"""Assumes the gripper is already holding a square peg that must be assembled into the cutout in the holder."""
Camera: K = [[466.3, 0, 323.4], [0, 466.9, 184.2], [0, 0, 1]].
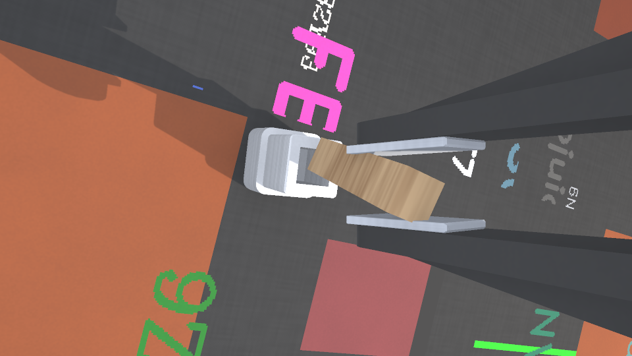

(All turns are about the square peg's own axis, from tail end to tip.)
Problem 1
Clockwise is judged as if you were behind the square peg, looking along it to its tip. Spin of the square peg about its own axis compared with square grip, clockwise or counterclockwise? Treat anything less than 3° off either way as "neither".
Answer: Clockwise
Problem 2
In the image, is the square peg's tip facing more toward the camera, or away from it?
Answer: Away
